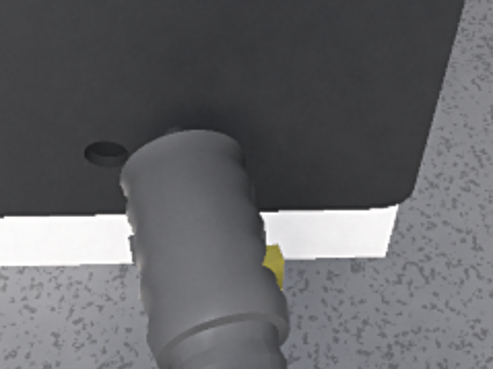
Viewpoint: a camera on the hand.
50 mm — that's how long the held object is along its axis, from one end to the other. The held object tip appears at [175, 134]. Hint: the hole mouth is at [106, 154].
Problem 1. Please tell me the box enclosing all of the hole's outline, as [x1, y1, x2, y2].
[84, 141, 129, 167]

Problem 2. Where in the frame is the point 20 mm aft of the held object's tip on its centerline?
[203, 255]

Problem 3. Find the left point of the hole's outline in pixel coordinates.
[84, 153]

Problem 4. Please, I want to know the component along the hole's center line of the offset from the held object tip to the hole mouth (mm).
3.7

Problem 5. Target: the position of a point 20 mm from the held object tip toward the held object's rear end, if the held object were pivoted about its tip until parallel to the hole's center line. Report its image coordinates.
[168, 260]

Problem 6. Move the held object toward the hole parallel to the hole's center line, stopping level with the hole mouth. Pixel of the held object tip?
[176, 114]

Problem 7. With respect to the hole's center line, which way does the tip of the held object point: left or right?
Left

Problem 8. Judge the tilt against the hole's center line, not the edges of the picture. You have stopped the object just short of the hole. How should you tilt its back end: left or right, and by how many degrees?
Left, 12°

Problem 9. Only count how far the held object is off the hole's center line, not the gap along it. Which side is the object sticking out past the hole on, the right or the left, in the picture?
right

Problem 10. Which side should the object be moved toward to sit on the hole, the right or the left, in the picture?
left

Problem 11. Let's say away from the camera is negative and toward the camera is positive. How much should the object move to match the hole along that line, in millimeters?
-11.1 mm

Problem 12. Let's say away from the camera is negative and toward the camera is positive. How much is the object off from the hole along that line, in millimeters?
+11.1 mm
